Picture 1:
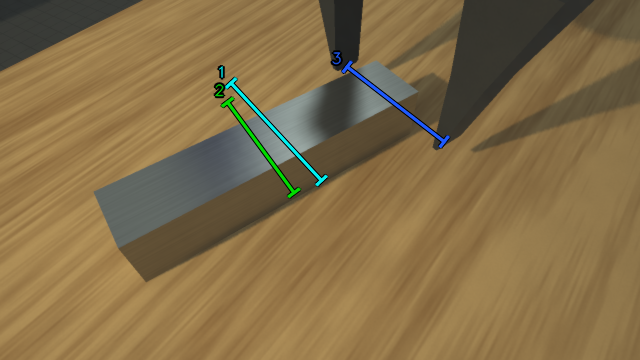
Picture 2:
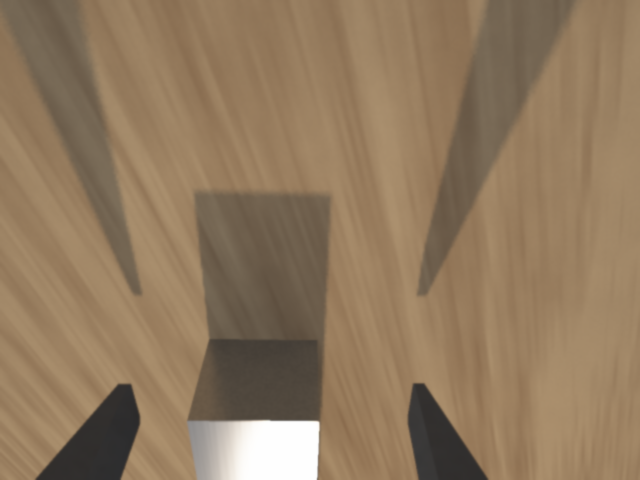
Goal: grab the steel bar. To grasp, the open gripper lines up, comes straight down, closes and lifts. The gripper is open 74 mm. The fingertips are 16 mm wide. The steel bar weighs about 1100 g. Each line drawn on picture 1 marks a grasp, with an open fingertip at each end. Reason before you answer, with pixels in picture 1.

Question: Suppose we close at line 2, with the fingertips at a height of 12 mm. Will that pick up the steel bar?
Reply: Open fingertips: (227, 102) and (294, 192)
Way in: clear.
The fingers overlap it by 17 mm from their tips.
Width at the pads: 32 mm
Once gripped, the pads press on it head-on.
Weight: about 1100 g
Center of mass: (274, 158), 2 mm horizontally from the middle of where it's gripped
The pads can hold that.
Answer: Yes
